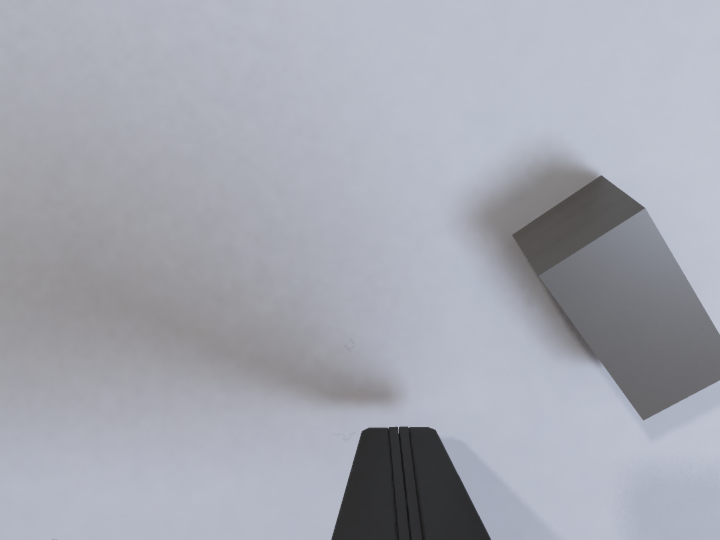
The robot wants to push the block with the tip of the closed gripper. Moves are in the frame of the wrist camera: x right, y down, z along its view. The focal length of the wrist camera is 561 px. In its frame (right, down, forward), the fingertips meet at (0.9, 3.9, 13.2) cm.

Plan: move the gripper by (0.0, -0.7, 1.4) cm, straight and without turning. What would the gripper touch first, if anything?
The table

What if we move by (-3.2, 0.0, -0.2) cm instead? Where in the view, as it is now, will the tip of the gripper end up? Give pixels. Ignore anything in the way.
(262, 436)
